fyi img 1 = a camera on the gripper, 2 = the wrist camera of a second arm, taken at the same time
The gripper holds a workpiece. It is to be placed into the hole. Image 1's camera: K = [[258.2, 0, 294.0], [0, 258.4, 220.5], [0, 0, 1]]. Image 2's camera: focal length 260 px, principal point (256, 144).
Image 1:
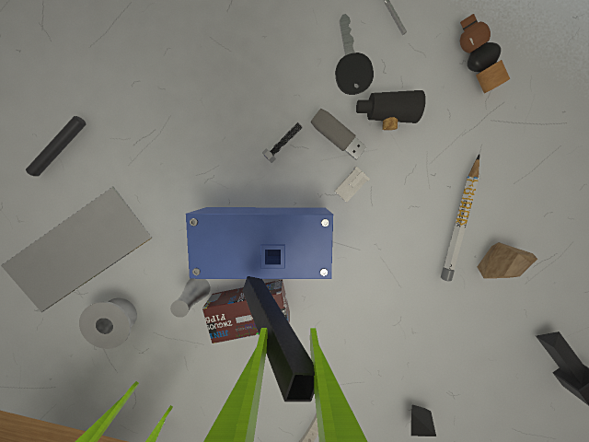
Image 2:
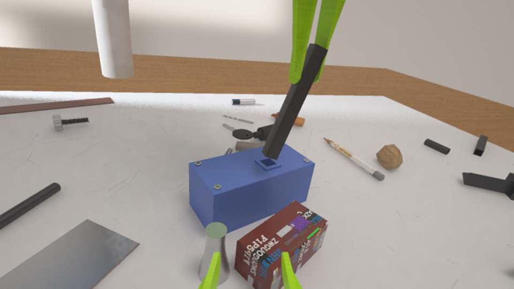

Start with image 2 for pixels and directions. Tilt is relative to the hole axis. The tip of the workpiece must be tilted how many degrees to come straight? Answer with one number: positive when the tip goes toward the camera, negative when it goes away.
-12°
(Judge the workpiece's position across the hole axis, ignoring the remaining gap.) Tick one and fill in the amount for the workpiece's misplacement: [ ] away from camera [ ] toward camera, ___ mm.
Toward camera, 17 mm
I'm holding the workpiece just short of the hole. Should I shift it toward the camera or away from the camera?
I should shift it away from the camera.
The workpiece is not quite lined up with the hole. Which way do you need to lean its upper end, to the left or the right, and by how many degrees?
To the left, 16°
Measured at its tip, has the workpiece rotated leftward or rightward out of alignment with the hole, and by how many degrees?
Leftward, 16°
